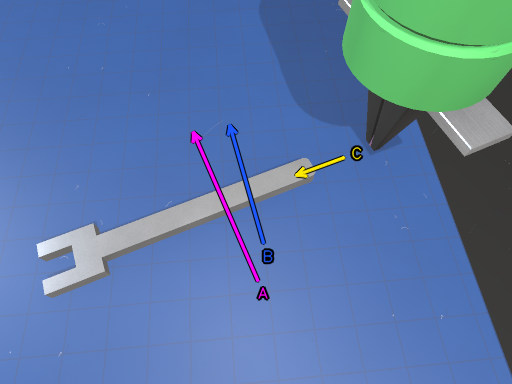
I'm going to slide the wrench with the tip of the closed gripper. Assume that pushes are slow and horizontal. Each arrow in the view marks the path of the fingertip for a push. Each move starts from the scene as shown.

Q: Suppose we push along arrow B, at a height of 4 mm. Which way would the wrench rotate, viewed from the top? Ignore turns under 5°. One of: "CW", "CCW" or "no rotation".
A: CCW

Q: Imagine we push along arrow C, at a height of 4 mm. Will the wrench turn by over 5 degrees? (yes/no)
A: no
